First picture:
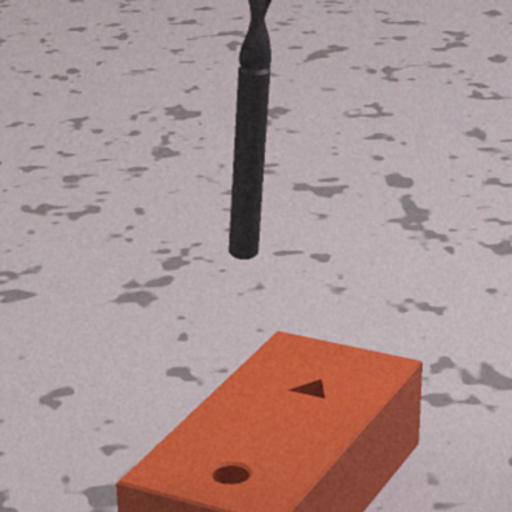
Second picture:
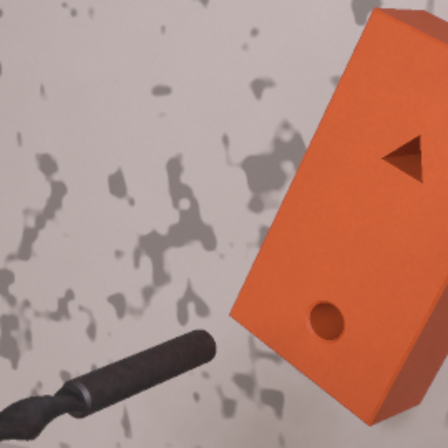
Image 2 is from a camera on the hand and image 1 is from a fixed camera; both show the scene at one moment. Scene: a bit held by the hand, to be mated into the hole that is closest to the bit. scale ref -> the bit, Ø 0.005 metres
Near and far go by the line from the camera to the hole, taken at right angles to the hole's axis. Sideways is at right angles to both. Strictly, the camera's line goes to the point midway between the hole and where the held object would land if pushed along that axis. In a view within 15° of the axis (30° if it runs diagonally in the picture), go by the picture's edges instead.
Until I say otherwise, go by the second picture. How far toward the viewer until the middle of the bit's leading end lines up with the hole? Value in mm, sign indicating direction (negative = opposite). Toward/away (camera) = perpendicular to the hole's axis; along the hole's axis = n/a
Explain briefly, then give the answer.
The second picture: leading end at [203, 345], hole at [325, 321]
The first picture: leading end at [243, 254], hole at [230, 472]
Let g be the gap along the axis, d the offset away from the second picture's camera, and s the offset downward in the second picture
s ≈ -1.9 mm
In the second picture it looks 17.9 mm out along the axis: 0.53 g + 0.85 d + 0.01 s = 17.9
In the first picture it looks 35.9 mm out along the axis: 0.85 g - 0.2 d - 0.49 s = 35.9
Solving: g = 40.2 mm, d = -4.0 mm
Answer: -4.0
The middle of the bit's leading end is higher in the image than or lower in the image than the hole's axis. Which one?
Higher
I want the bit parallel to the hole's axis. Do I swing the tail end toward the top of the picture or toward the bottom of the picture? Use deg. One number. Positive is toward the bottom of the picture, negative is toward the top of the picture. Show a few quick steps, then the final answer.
Leading end at [203, 345]
30 mm back along its center line: [83, 396]
If it were straight, that would be at [70, 383]
The difference has a component of 15.3 px toward the bottom of the picture
At about 7.95 px/mm, that's 15.3 / 7.95 = 1.9 mm
Its tail end leans asin(1.9 / 30) = 4° that way, so its leading end points toward the top of the picture
Answer: -4
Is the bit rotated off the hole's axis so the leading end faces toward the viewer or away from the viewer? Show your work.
If it were straight, the bit would be seen about 37° from end-on
It's seen about 35° from end-on
Its tail end leans 37 - 35 = 2° toward the viewer, so its leading end points away from the viewer
Answer: Away
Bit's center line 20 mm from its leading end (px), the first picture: [250, 140]
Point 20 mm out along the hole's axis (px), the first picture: [228, 373]
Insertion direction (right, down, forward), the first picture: [0.05, 0.85, 0.53]
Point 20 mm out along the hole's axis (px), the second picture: [261, 341]
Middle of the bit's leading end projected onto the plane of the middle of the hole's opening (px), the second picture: [340, 305]
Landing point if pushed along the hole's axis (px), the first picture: [247, 462]
